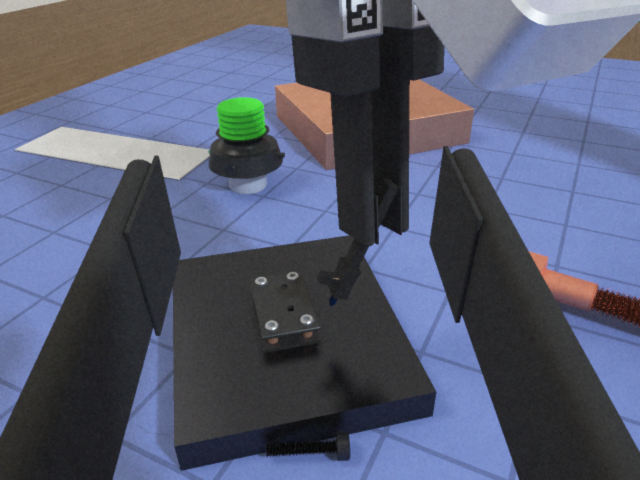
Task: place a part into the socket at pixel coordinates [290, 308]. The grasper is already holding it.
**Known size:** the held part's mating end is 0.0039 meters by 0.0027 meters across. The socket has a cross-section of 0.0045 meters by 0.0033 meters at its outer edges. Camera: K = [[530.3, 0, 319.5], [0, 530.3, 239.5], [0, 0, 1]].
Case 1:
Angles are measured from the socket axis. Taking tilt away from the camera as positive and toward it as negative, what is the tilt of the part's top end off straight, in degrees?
+2°

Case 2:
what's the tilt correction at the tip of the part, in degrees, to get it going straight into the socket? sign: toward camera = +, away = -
-2°

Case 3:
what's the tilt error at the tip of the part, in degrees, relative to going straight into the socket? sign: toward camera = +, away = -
+2°

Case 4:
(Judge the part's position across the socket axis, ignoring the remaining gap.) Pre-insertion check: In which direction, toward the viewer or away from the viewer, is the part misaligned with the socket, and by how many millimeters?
Toward the viewer, 9.0 mm

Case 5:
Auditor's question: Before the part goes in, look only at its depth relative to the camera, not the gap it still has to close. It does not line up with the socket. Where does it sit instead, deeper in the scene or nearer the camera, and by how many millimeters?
Nearer the camera, 9.0 mm

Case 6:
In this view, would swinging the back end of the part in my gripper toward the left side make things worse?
No

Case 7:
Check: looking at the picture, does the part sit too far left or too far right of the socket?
Too far right

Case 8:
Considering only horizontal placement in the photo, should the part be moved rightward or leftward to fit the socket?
It should be moved leftward.

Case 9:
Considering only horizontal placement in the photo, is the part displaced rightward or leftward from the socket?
It's displaced rightward.
